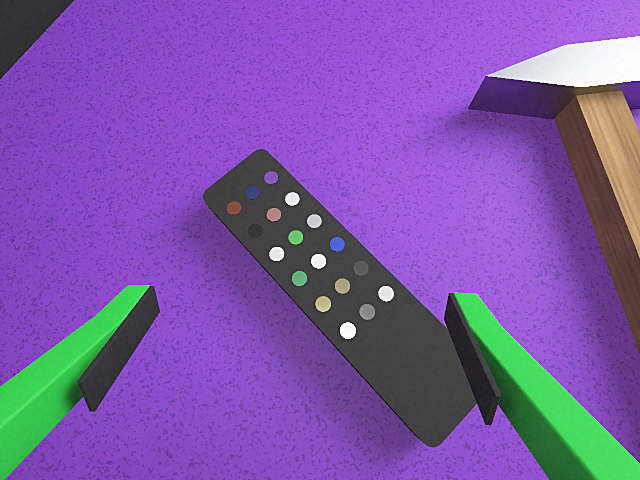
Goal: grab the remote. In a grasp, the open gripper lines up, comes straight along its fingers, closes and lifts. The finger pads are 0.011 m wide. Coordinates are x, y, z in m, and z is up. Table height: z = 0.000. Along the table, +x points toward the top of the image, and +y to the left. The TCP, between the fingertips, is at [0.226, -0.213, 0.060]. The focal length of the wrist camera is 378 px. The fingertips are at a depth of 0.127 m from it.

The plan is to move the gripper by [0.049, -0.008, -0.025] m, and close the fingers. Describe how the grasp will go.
The fingers miss it, and close on air.

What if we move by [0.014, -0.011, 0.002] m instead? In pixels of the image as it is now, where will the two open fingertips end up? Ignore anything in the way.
[193, 256] and [477, 262]

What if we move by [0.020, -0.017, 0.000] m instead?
[212, 241] and [489, 247]
